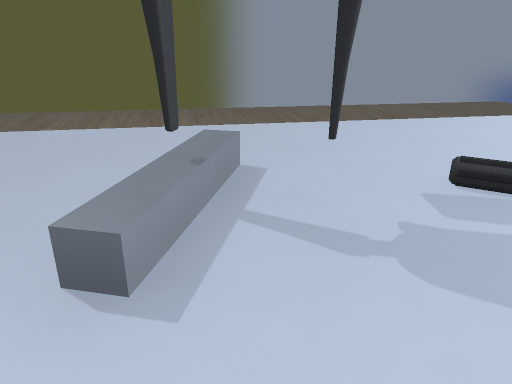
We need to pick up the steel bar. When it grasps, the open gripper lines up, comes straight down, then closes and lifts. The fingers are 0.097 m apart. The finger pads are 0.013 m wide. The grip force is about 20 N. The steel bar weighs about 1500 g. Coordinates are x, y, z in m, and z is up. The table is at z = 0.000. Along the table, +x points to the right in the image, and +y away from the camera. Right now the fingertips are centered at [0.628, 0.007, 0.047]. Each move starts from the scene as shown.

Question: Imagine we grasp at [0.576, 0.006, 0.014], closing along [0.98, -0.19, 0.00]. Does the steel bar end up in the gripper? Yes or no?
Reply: Yes

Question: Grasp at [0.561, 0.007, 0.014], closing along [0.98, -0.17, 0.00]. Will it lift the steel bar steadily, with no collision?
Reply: Yes.

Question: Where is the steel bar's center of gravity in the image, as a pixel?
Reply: [179, 183]

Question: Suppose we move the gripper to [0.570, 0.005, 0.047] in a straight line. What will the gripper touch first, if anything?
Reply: Nothing

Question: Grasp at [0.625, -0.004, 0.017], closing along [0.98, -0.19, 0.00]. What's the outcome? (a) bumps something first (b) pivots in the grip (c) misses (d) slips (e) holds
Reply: a

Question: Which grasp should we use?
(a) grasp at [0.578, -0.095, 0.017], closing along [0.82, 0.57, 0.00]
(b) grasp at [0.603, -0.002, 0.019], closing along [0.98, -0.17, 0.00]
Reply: (b)

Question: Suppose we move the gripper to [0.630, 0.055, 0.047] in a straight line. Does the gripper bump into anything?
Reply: No.
